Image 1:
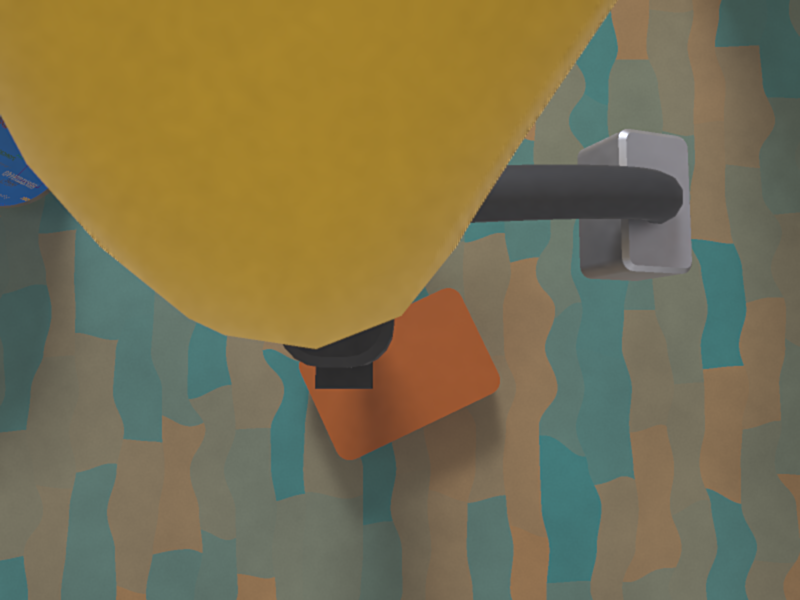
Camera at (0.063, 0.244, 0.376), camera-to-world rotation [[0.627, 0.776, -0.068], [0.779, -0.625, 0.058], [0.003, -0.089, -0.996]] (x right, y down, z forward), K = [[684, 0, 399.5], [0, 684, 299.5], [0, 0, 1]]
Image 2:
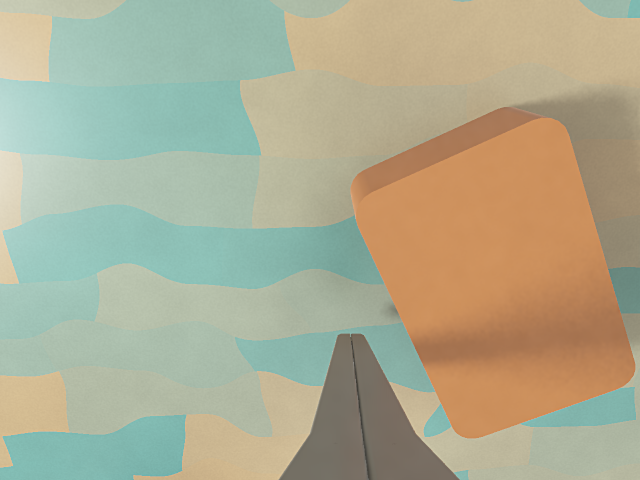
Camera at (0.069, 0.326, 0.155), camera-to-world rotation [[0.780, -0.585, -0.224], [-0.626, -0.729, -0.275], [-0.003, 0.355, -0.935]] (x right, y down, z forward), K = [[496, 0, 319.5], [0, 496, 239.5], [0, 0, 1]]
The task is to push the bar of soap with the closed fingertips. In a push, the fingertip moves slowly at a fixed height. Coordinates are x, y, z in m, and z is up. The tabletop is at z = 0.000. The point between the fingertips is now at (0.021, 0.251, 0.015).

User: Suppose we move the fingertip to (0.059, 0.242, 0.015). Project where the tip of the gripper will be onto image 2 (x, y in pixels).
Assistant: (463, 294)

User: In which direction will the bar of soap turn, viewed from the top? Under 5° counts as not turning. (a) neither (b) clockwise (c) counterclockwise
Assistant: a

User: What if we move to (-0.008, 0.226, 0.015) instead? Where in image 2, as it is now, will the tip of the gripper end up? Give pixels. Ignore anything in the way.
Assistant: (327, 430)
